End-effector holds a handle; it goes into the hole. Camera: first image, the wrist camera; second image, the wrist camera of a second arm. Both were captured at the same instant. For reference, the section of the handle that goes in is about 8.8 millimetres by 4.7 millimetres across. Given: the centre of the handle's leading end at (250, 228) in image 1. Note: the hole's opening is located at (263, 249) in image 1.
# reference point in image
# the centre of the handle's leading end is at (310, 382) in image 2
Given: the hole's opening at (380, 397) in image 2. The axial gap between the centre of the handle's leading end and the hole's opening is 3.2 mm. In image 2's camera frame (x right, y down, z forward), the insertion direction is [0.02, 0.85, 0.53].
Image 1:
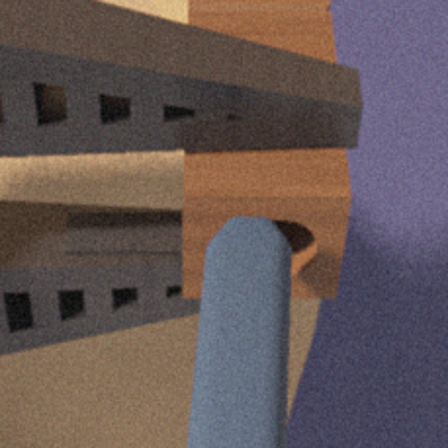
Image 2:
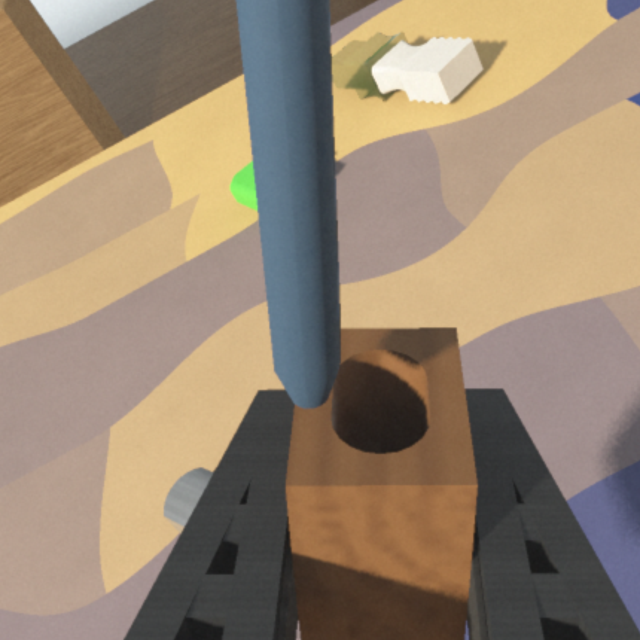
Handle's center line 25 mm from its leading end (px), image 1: (239, 405)
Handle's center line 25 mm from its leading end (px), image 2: (290, 73)
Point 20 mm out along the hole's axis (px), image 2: (378, 172)
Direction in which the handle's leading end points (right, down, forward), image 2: [0.01, 0.82, 0.58]
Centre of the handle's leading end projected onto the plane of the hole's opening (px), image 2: (313, 413)
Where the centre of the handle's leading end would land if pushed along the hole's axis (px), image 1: (249, 208)
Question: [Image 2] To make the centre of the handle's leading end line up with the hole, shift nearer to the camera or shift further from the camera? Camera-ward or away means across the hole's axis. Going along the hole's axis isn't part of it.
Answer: Further
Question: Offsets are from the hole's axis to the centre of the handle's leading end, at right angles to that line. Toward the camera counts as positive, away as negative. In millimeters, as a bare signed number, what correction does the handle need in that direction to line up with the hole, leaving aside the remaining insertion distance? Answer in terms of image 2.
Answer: -1
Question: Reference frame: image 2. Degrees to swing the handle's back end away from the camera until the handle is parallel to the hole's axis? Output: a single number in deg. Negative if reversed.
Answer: +3
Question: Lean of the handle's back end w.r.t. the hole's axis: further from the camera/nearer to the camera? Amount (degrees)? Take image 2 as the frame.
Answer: Nearer, 3°
